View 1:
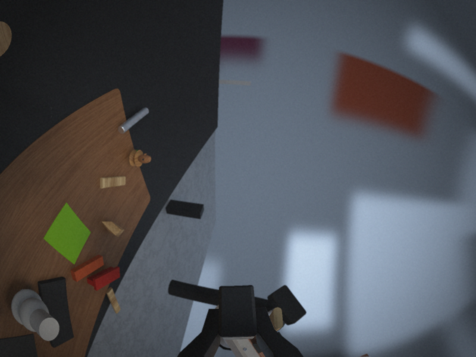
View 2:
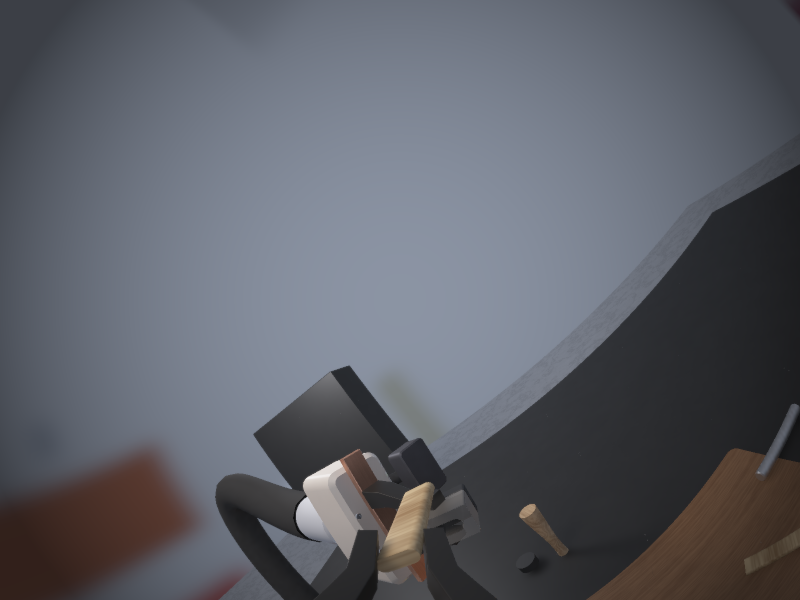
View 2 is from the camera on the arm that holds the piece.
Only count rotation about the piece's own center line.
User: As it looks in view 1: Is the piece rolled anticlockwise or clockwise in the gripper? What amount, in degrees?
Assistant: 30.0° clockwise
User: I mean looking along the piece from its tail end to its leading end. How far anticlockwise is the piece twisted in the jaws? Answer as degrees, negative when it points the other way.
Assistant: +30.0
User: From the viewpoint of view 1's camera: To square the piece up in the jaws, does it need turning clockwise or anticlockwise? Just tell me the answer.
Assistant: Anticlockwise
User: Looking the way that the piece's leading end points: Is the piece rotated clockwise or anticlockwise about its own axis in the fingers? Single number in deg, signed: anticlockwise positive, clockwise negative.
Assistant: +30.0
